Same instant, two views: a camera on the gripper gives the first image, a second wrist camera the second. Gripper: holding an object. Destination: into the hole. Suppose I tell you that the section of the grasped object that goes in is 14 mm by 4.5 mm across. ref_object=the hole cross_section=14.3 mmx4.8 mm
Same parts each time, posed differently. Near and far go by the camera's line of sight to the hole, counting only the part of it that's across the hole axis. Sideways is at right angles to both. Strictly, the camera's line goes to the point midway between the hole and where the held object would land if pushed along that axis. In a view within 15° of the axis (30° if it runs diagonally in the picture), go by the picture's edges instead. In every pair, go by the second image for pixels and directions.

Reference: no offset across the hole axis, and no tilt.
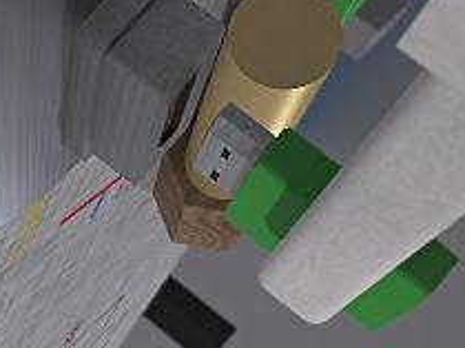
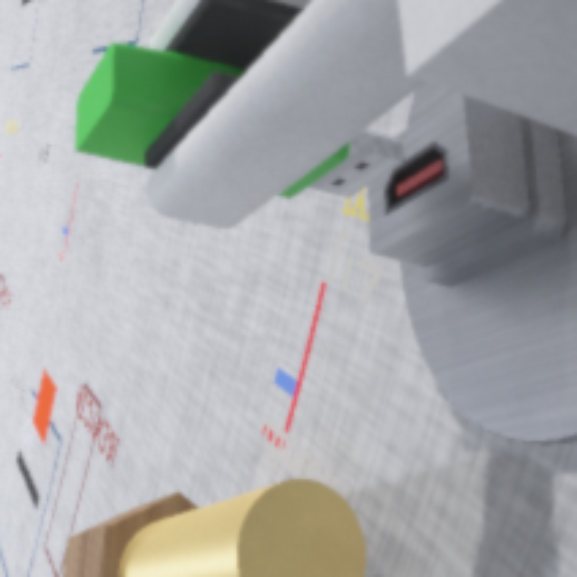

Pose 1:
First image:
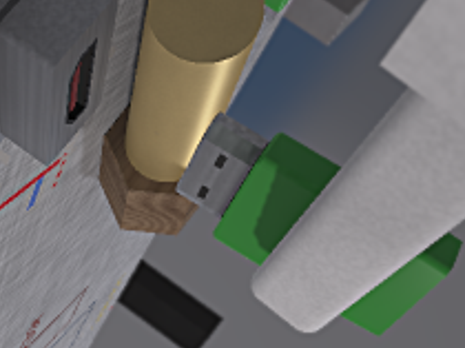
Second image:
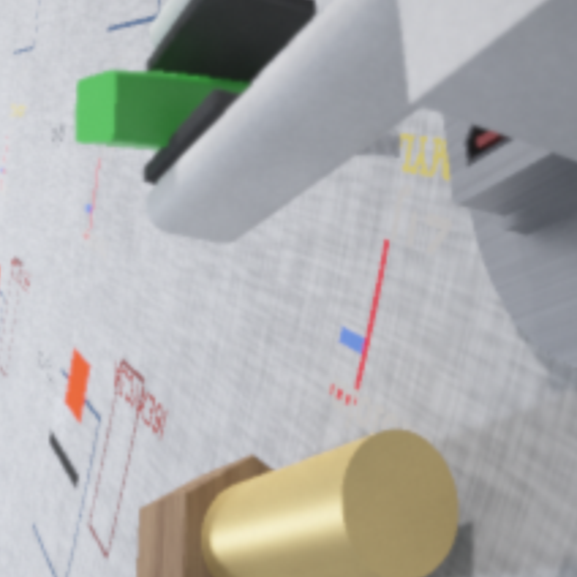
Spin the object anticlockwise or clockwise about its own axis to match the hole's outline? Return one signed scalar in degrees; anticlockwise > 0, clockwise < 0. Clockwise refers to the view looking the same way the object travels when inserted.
21.6
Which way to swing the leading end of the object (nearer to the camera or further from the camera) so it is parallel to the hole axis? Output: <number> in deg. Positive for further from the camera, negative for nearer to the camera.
-2.2
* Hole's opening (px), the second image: [496, 127]

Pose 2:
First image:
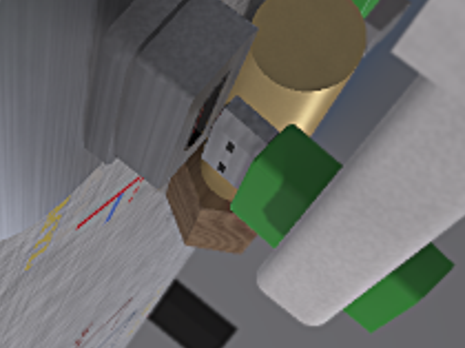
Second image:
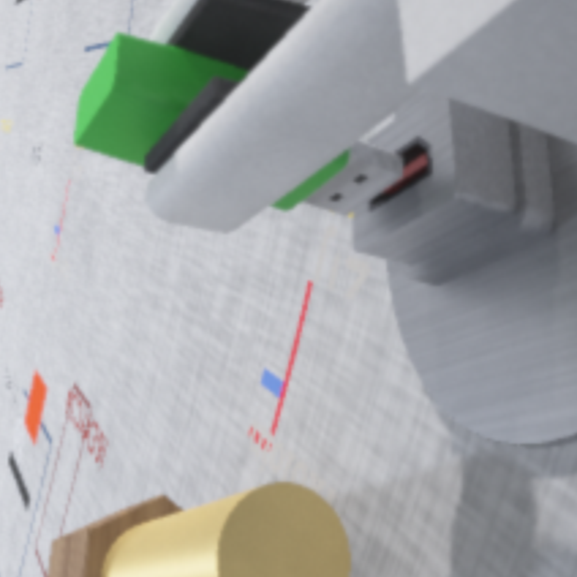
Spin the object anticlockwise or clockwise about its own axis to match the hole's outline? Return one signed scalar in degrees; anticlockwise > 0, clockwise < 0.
-4.0
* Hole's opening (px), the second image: [398, 172]

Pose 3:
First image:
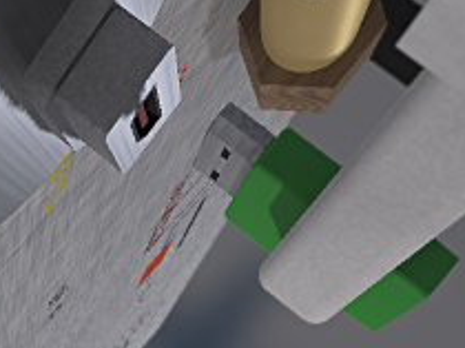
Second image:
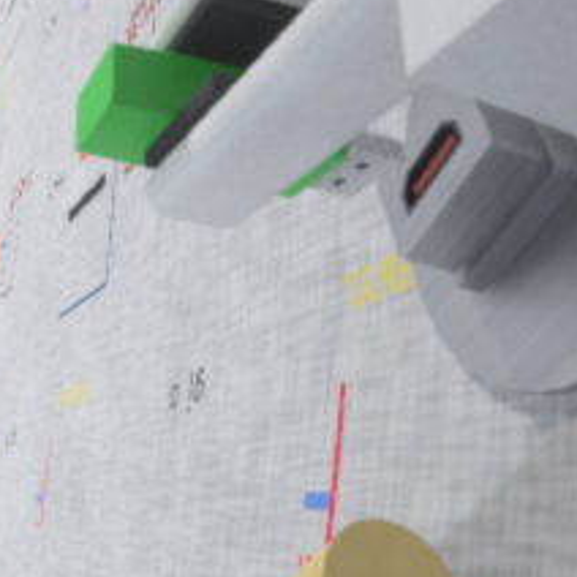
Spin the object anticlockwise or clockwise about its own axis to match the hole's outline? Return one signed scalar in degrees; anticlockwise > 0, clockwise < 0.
23.2
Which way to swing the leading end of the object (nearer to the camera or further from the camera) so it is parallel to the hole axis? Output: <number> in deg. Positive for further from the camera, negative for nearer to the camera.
0.0
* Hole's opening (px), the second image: [429, 163]
